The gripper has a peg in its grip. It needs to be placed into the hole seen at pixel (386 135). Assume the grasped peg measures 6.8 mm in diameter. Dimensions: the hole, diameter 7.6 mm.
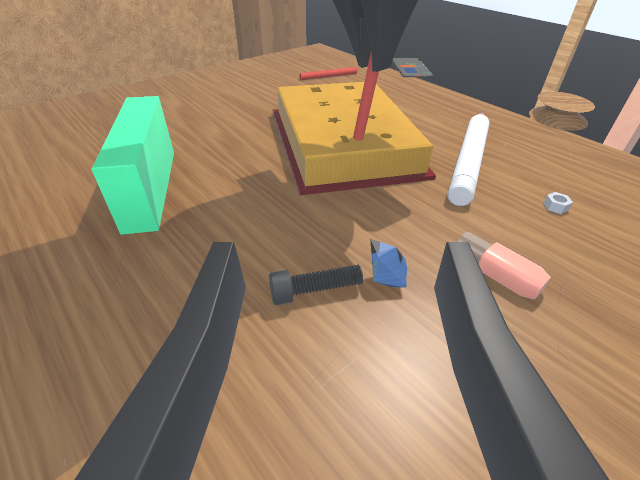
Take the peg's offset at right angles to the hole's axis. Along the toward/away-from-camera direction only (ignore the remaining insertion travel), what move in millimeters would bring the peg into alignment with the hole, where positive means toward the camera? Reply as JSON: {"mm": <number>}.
{"mm": -15.3}
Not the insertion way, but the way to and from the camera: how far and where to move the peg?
15.3 mm farther from the camera
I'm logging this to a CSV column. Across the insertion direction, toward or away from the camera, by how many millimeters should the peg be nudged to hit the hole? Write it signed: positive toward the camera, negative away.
-15.3
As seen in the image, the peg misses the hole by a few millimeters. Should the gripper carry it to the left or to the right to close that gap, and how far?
To the right, 18.1 mm
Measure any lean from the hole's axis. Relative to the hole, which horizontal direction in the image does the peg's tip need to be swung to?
Right
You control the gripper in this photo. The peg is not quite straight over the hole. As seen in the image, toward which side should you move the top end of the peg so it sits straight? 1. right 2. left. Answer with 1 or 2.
2
